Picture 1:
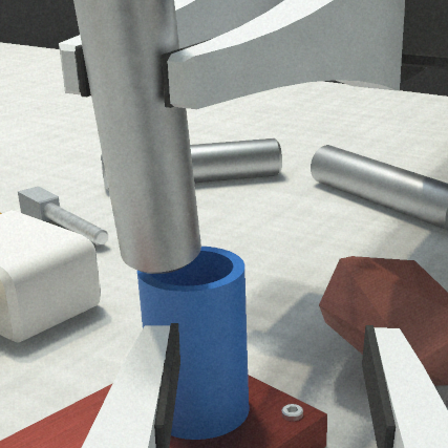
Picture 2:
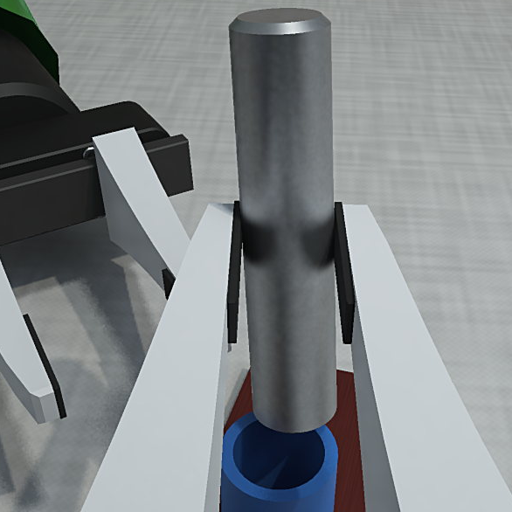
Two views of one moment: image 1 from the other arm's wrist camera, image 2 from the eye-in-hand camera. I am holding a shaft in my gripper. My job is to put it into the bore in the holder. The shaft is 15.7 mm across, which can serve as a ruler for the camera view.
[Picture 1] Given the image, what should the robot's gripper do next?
Swing the shaft's top 3° right and 10° away from the camera, pivoting on its tip. Move the shaft 5.6 mm right and 2.9 mm away from the camera. Then push it straight in.
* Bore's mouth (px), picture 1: (191, 267)
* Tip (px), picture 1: (161, 254)
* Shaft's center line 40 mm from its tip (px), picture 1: (132, 54)
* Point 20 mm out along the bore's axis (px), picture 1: (185, 172)
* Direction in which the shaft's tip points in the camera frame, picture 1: [0.04, 0.78, 0.63]
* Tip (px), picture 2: (295, 411)
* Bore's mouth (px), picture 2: (278, 451)
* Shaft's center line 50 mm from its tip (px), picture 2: (285, 160)
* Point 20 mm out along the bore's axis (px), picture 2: (280, 372)
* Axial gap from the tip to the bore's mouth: 4.5 mm
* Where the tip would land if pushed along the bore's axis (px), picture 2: (294, 427)
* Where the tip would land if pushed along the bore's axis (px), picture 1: (163, 275)
